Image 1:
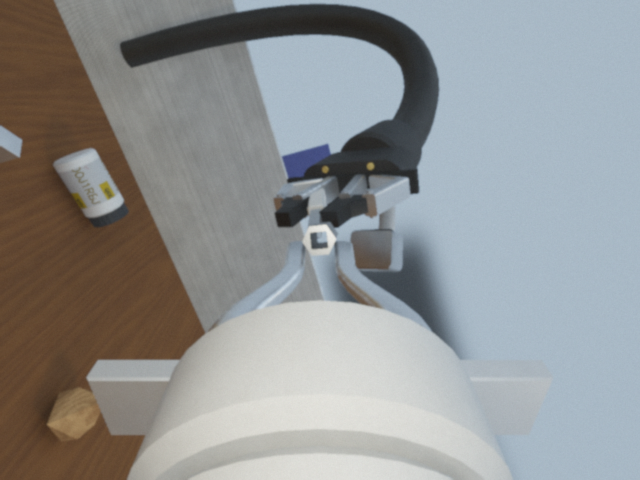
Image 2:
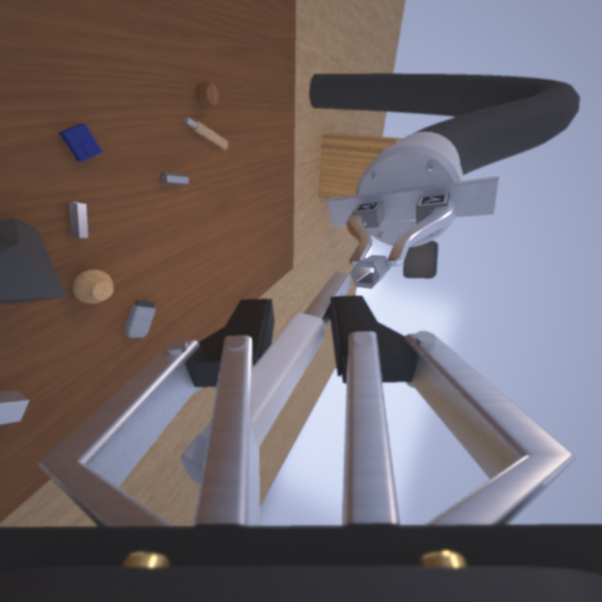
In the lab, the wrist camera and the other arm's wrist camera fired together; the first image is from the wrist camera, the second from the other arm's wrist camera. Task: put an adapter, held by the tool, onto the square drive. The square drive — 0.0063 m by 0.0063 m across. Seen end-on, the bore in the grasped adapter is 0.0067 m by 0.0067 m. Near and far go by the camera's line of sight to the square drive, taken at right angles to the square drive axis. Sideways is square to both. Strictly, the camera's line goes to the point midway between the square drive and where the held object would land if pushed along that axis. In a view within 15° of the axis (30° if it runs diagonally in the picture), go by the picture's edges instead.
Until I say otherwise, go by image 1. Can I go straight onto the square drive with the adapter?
No. Tilt the adapter's rear end 4.5° right and 17.7° away from the camera, pivoting on its leading end. Twist it 3.8° counterclockwise, as seen from its rear end. Shift the adapter 4.7 mm left and 4.7 mm away from the camera. Then slide it straight on.
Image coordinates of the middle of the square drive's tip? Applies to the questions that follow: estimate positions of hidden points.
(314, 234)
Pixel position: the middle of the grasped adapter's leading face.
(324, 234)
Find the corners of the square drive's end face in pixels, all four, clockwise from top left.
(308, 230), (318, 228), (320, 238), (310, 239)
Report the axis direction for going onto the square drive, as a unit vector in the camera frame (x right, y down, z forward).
[0.02, -0.39, 0.92]
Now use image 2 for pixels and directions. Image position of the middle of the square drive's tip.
(343, 278)
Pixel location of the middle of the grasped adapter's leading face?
(365, 275)
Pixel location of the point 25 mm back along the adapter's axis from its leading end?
(376, 267)
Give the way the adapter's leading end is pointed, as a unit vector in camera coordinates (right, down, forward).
[-0.43, 0.24, -0.87]
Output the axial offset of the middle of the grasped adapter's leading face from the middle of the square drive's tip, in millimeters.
11.6 mm
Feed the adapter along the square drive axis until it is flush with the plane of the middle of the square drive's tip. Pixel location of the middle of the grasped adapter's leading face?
(357, 288)
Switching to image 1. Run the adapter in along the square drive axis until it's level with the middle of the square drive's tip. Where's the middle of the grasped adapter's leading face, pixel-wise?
(324, 226)
